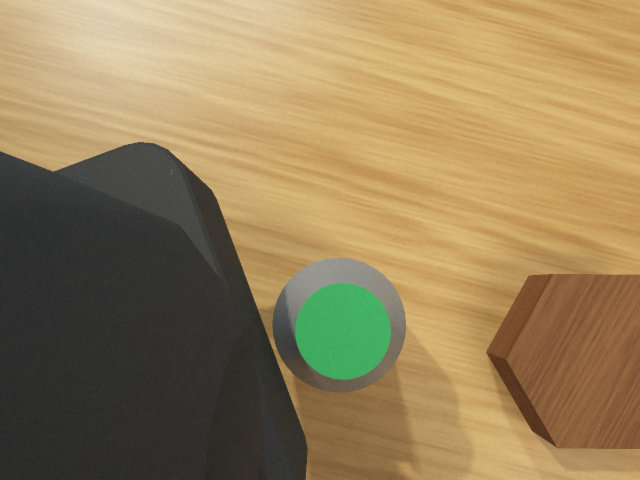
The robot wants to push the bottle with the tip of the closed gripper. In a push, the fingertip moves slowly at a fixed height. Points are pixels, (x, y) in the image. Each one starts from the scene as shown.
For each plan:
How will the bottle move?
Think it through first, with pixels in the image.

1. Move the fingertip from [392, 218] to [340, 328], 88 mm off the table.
Center of mass: [336, 320]
The push is 88 mm up, and the edge of the base is 23 mm past the center of mass.
Tipping takes table friction over about 0.3, and most tables have more.
Answer: It starts to tip over.

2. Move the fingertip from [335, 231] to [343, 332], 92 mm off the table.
Center of mass: [336, 320]
The push is 92 mm up, and the edge of the base is 23 mm past the center of mass.
Tipping takes table friction over about 0.2, and most tables have more.
Answer: It starts to tip over.
